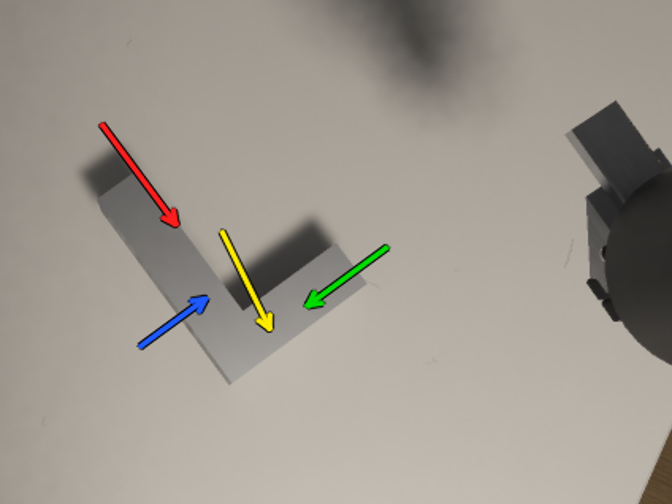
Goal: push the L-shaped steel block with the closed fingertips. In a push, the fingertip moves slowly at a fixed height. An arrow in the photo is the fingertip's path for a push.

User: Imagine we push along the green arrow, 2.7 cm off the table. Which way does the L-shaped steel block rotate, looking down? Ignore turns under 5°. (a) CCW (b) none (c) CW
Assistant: c
